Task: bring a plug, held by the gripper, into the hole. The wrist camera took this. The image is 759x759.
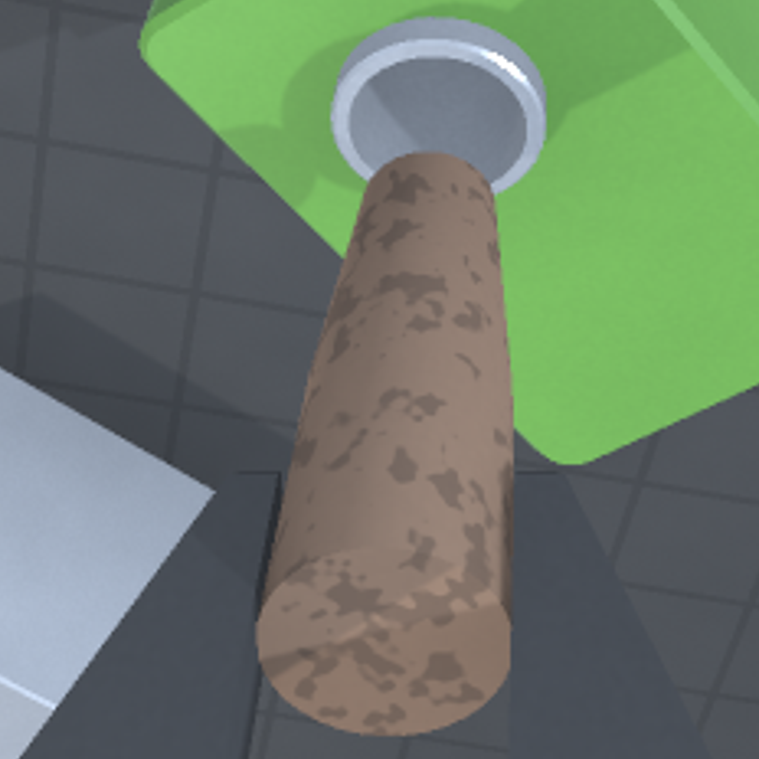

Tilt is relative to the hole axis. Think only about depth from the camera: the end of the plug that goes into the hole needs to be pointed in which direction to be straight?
Toward the camera
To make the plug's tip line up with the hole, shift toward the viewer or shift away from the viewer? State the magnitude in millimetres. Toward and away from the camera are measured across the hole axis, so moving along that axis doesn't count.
Toward, 2 mm
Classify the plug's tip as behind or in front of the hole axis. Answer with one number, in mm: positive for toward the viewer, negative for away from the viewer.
-2
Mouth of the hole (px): [437, 127]
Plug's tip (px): [429, 206]
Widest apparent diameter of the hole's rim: 179 px
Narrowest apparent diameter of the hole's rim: 137 px
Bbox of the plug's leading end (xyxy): [362, 151, 495, 260]
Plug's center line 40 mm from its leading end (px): [385, 639]
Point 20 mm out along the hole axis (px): [415, 308]
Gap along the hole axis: 7 mm
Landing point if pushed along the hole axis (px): [436, 146]
